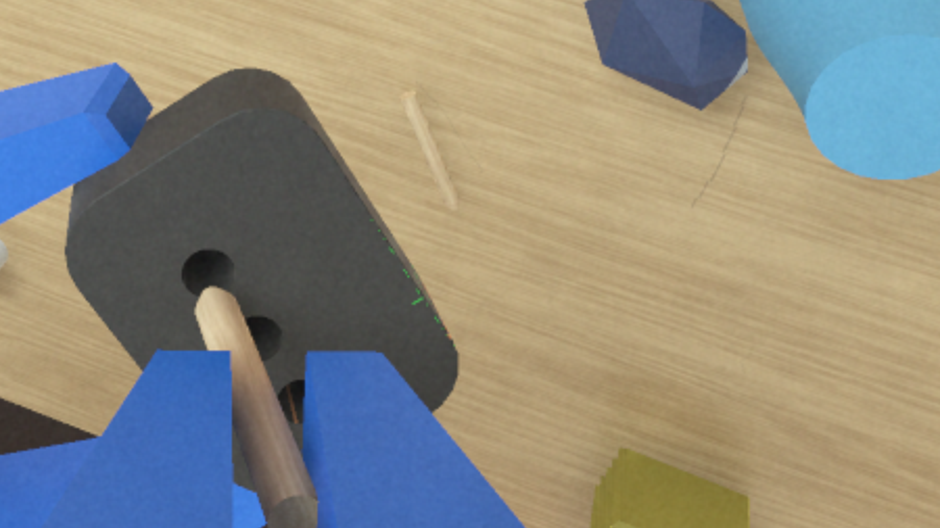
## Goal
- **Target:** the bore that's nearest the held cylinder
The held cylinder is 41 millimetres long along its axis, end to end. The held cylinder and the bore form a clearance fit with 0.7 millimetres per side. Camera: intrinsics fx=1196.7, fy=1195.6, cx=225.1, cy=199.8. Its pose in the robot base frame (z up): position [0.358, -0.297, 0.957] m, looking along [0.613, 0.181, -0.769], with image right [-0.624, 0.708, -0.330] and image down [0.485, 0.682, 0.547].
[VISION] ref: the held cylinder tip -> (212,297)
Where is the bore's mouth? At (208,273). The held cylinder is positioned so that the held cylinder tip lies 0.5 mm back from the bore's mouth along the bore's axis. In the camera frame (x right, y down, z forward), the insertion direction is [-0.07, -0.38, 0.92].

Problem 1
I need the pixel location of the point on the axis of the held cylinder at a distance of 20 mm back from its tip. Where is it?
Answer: (246,388)
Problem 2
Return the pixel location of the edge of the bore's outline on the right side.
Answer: (235,269)
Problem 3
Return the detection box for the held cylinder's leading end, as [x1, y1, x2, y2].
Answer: [200, 286, 224, 308]
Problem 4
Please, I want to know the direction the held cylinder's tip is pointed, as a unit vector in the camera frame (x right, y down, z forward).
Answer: [-0.18, -0.38, 0.91]
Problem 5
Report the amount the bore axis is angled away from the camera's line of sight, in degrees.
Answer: 26
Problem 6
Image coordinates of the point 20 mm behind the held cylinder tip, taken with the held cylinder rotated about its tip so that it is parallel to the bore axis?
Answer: (225,388)
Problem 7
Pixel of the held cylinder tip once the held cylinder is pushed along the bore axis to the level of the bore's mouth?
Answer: (212,295)
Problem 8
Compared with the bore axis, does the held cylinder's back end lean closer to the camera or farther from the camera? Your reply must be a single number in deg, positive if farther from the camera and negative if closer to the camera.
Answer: 1
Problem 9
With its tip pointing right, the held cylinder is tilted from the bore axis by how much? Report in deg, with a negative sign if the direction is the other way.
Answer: -6
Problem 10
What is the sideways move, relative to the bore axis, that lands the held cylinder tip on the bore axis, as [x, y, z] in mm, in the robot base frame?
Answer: [-1.7, -2.2, -0.4]
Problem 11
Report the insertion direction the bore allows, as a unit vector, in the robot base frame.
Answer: [0.43, -0.14, -0.89]
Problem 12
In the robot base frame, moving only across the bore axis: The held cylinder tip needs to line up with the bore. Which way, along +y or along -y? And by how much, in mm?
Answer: 2 mm -y
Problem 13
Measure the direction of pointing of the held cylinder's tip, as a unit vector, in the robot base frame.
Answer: [0.49, -0.22, -0.85]
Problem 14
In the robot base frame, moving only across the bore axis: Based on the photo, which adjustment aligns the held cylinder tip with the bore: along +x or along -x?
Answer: -x
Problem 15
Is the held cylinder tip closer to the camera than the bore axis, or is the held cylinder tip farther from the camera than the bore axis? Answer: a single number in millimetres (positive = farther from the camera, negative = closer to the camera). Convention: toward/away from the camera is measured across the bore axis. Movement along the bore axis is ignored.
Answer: 3
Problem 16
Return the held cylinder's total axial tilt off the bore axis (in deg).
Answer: 6
